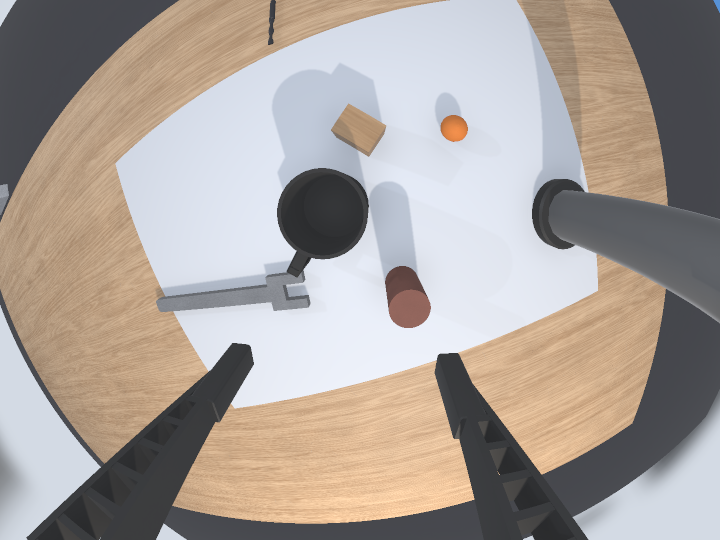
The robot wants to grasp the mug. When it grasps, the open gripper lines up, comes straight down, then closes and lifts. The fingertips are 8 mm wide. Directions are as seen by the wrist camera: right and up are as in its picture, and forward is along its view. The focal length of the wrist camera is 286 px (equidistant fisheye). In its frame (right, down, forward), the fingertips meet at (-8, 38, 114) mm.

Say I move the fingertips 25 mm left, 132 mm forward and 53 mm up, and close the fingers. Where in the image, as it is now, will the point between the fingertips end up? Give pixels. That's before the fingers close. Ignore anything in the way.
(322, 252)

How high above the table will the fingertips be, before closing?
85 mm

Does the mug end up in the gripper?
No
